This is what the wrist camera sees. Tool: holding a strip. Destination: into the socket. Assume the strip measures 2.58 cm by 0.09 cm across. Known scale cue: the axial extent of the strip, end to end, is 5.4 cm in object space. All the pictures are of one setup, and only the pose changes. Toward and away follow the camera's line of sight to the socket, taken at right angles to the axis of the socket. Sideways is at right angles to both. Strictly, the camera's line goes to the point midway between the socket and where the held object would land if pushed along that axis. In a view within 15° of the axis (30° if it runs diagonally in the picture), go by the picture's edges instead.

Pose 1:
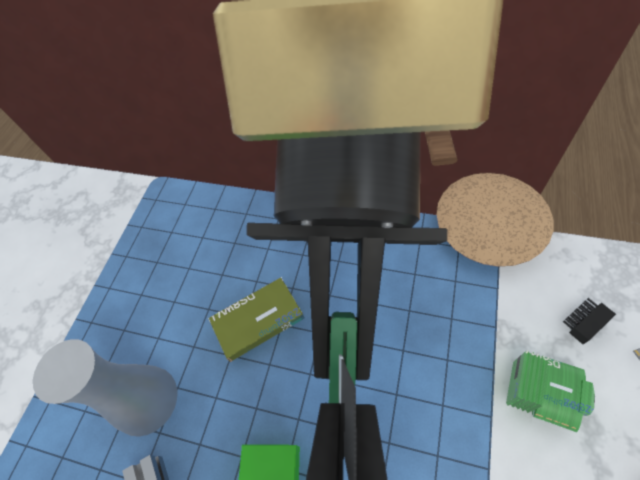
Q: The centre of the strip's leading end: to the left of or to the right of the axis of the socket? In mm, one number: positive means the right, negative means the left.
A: -2.2
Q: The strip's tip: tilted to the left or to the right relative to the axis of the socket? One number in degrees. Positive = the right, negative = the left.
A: -3
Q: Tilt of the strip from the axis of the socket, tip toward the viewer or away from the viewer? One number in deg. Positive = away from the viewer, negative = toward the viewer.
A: 6
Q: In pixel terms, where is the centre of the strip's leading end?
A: (340, 392)
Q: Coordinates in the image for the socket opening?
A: (344, 363)
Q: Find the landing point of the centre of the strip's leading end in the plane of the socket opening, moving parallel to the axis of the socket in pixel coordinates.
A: (339, 368)

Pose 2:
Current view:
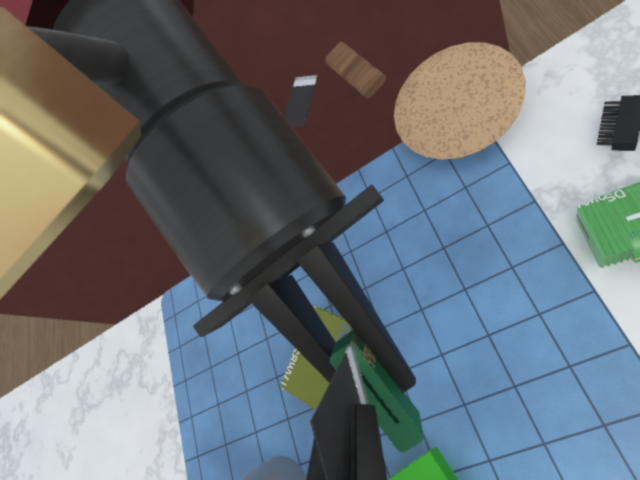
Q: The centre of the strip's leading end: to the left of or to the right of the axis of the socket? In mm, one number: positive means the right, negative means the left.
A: -5.0
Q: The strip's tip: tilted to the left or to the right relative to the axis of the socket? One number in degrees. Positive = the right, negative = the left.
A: 5
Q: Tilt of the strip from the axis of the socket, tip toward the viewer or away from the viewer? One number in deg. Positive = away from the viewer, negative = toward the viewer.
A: -1
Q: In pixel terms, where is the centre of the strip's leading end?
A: (361, 378)
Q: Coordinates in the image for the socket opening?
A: (374, 393)
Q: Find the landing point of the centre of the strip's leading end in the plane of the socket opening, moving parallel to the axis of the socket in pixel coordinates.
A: (361, 376)

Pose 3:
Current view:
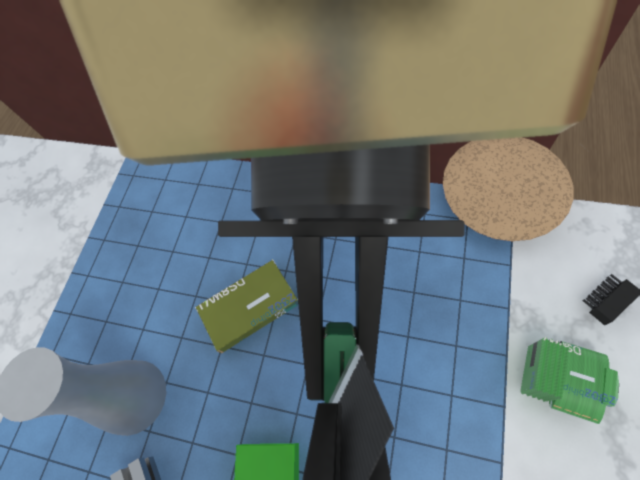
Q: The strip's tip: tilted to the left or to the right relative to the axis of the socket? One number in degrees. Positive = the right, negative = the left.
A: -5
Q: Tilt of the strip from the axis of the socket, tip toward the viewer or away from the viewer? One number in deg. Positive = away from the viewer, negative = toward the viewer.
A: 0
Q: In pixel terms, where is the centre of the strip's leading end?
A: (341, 377)
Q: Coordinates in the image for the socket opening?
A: (341, 388)
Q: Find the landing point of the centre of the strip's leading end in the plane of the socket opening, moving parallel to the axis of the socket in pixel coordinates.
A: (341, 377)

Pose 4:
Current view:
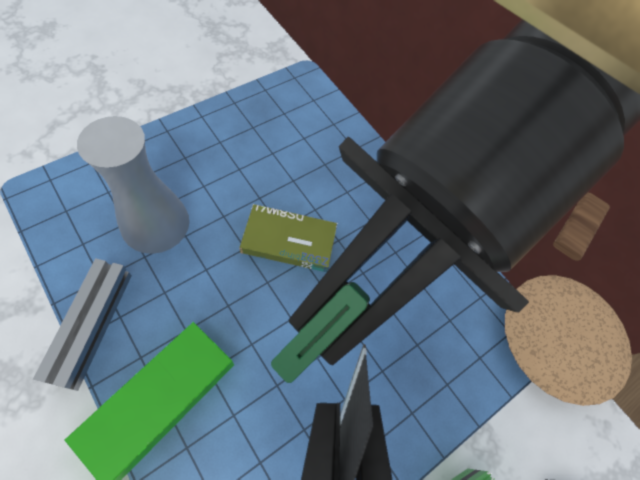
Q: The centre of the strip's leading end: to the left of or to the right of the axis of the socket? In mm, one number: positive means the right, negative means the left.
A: 17.1
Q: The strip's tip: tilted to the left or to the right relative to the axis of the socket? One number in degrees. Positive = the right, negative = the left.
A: -9
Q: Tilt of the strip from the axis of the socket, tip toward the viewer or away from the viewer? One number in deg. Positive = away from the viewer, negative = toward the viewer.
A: -2
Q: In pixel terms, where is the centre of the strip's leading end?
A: (353, 378)
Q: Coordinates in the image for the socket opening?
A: (322, 332)
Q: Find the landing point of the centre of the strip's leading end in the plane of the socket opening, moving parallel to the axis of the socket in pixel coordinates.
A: (353, 376)

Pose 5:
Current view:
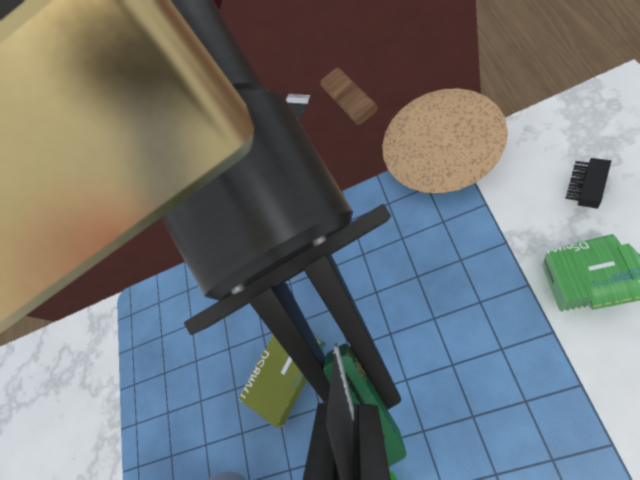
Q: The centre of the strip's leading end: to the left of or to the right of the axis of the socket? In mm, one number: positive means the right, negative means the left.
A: -5.8
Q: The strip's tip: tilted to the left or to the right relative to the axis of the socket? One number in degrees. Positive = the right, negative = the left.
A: 2
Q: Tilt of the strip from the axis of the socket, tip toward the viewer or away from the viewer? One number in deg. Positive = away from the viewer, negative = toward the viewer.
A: -3
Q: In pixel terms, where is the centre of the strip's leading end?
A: (344, 378)
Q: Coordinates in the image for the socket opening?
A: (363, 406)
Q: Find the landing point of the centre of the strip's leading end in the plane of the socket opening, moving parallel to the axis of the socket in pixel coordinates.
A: (344, 375)

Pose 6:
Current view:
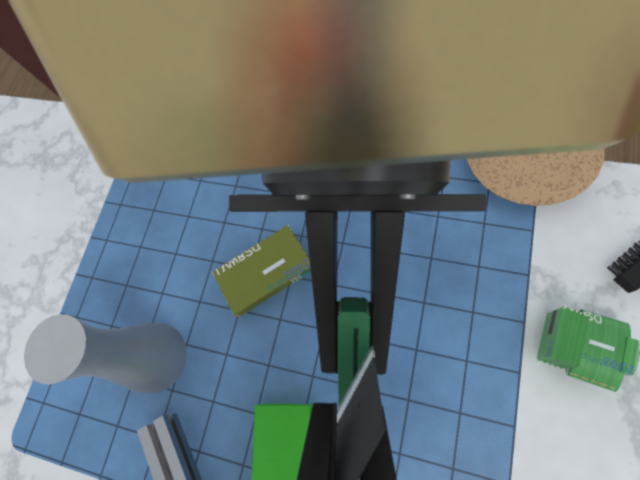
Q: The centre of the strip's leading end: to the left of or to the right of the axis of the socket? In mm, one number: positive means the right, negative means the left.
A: -0.2
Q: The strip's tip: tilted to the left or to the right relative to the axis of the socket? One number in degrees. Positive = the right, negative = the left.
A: 0
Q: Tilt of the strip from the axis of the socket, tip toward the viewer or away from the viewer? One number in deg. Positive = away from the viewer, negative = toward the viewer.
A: 6
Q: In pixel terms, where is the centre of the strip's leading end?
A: (355, 378)
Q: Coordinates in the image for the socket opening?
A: (355, 364)
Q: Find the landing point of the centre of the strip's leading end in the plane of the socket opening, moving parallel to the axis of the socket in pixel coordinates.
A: (355, 375)

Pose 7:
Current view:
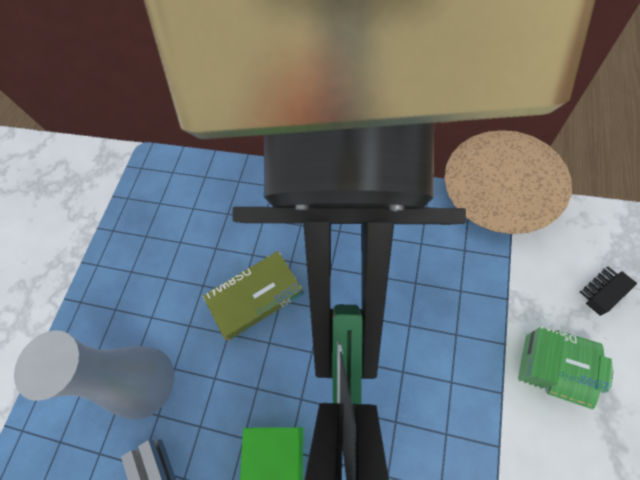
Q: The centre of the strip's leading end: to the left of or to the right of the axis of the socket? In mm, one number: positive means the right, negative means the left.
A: -3.9
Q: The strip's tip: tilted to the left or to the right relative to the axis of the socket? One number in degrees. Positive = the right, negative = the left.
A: -3
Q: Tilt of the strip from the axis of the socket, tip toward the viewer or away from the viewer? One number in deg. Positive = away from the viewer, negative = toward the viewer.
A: -1
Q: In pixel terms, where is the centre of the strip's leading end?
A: (338, 376)
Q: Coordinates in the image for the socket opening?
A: (349, 365)
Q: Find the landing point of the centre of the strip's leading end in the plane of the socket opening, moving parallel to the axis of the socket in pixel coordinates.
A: (338, 365)
